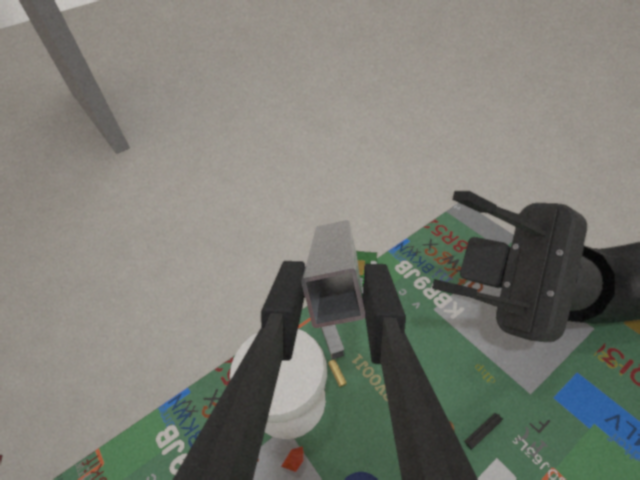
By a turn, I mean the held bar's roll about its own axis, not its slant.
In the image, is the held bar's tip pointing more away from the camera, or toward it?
away
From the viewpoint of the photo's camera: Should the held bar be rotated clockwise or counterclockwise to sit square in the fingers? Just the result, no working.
clockwise
